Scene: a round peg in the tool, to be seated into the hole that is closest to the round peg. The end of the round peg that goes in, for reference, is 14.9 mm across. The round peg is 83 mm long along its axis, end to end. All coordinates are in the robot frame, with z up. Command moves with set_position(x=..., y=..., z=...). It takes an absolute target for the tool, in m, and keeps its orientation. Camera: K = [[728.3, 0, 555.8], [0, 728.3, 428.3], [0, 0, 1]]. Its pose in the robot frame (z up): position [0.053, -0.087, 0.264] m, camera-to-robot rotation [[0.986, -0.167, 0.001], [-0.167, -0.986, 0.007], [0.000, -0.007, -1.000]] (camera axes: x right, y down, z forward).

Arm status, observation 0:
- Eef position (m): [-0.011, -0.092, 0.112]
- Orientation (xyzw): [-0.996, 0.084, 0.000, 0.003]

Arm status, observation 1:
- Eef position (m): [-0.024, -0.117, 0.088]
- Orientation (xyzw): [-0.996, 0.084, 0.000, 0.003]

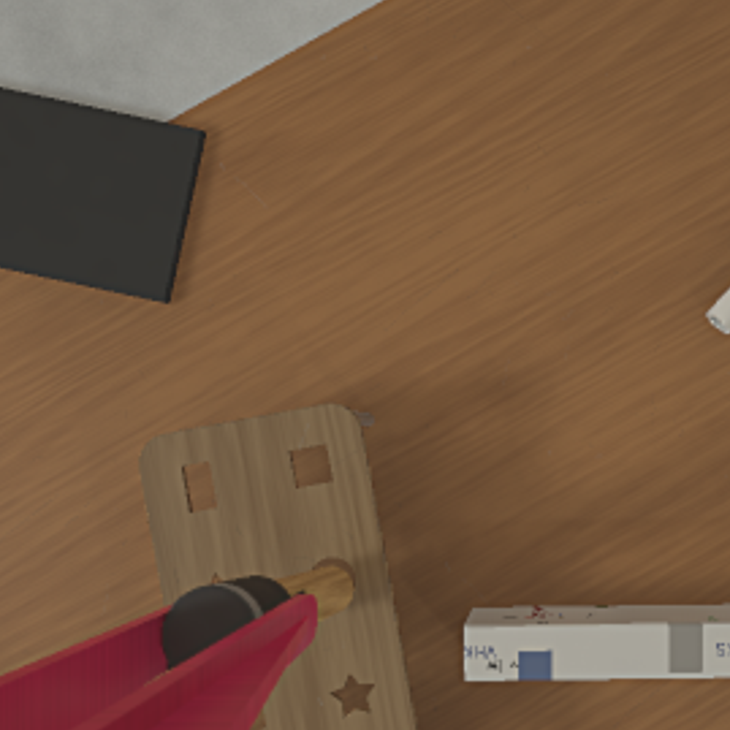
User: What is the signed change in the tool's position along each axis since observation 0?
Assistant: [-0.013, -0.025, -0.024]
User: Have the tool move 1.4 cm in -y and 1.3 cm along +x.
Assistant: set_position(x=-0.011, y=-0.131, z=0.088)
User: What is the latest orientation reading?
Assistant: [-0.996, 0.084, 0.000, 0.003]
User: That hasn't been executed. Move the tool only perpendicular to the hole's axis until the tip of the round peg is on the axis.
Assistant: set_position(x=-0.023, y=-0.115, z=0.088)
